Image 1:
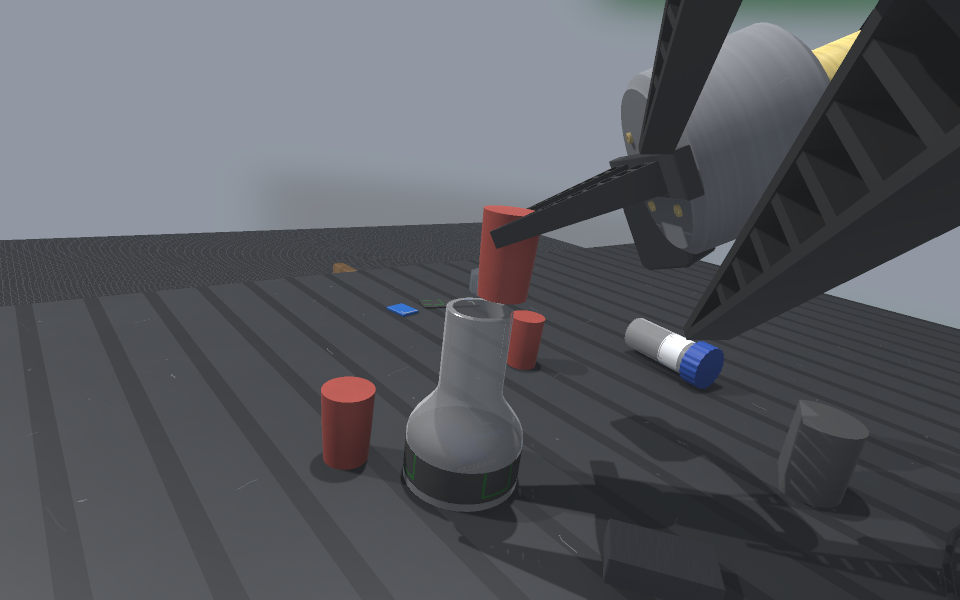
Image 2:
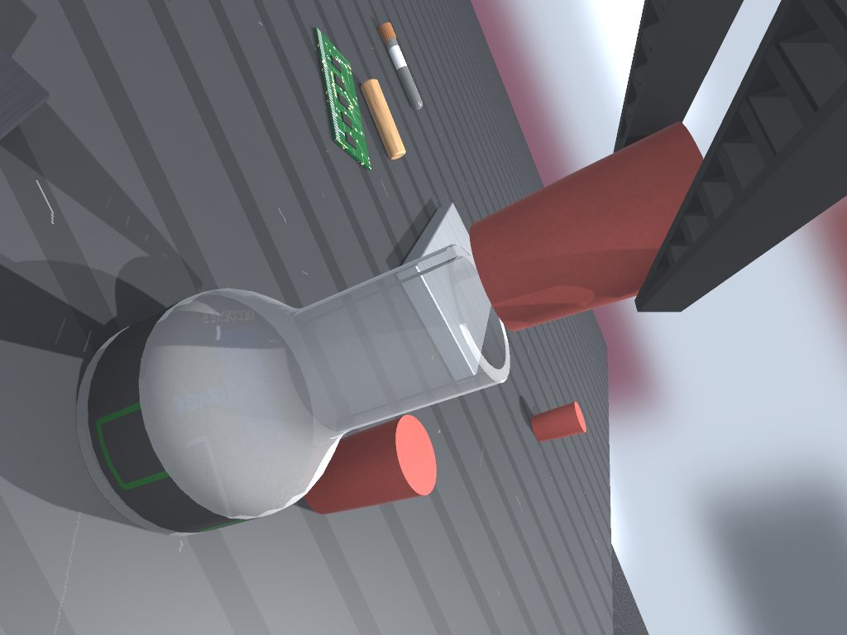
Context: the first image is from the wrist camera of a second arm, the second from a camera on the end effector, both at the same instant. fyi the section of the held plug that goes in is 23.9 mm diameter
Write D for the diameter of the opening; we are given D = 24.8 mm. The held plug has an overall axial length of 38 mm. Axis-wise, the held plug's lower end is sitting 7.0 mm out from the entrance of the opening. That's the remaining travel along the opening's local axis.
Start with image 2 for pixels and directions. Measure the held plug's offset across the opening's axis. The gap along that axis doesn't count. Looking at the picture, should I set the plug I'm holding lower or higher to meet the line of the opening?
lower
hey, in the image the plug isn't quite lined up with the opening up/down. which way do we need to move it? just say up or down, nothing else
down
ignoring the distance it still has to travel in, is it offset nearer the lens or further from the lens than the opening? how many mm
nearer the lens, 7 mm
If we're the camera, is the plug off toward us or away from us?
toward us
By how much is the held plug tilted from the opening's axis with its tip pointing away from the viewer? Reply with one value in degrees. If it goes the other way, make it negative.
0
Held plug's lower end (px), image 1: [502, 296]
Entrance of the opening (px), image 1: [480, 308]
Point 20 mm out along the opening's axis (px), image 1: [485, 265]
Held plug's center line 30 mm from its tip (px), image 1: [511, 228]
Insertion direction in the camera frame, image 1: [-0.12, 0.94, 0.31]
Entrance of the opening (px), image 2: [481, 311]
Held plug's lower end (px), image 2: [495, 276]
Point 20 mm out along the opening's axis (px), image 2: [575, 276]
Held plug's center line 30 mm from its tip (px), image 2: [656, 213]
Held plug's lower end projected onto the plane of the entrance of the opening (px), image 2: [462, 289]
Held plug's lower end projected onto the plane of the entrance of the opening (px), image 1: [499, 310]
